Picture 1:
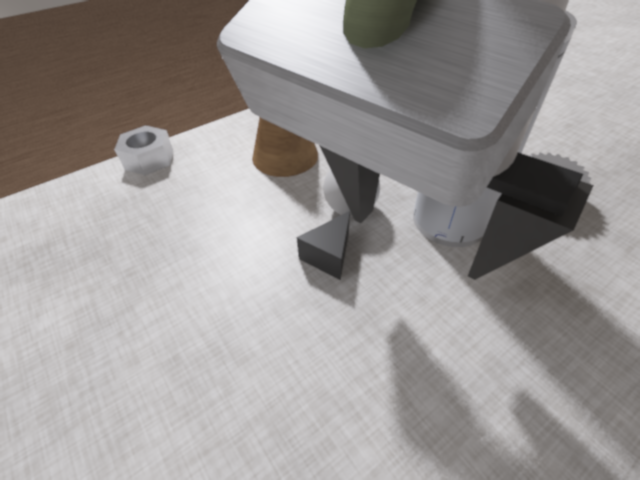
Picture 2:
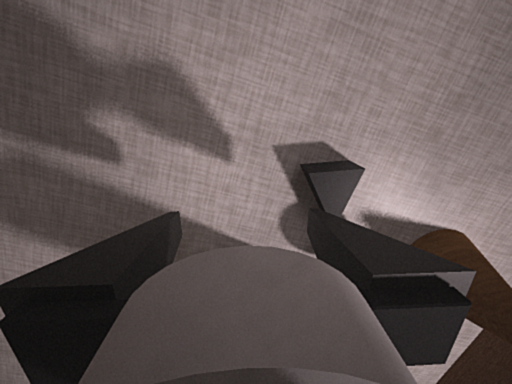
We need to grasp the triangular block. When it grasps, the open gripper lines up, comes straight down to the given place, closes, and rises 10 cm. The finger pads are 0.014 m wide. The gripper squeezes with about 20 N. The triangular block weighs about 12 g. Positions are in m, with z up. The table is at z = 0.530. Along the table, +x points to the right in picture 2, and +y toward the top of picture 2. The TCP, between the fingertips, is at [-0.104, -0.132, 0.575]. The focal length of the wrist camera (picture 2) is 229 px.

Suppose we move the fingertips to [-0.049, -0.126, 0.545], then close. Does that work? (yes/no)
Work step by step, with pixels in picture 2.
Open fingertips: [284, 187] and [383, 186]
Their height above the table: 0.015 m
Way in: clear.
The fingers overlap it by 0.007 m from their tips.
Width at the pads: 0.028 m
Once gripped, the pads press on it about 25° from head-on.
Weight: about 12 g
Center of mass: [329, 185], 0.001 m horizontally from the middle of where it's gripped
The pads can hold that.
Answer: yes
